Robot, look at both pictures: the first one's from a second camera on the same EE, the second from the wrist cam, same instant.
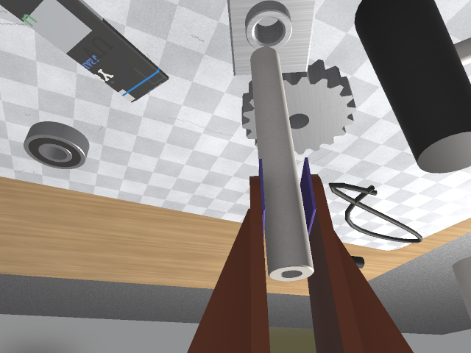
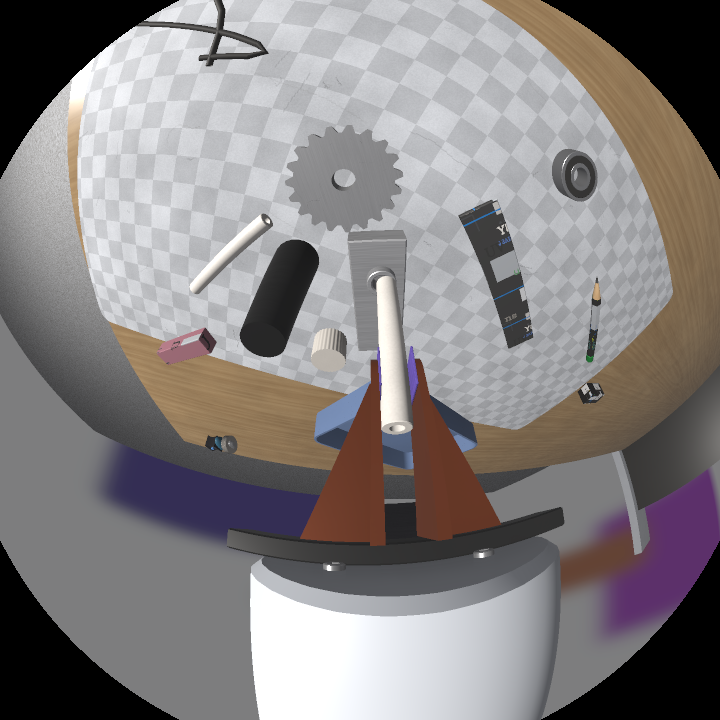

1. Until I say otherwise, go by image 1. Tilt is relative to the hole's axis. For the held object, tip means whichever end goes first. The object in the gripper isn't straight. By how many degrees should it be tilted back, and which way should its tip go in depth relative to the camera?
2°, tip toward the camera

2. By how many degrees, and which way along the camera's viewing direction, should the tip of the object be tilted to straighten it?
2° toward the camera

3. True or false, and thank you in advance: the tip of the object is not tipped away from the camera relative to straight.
False

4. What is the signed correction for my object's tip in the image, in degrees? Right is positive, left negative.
2°

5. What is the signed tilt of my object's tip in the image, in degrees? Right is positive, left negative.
-2°

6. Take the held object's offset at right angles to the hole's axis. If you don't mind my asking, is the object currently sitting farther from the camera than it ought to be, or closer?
farther

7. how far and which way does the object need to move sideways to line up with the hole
2 mm right

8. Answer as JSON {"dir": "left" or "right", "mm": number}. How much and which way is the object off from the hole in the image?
{"dir": "left", "mm": 2}

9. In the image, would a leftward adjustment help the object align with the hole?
No
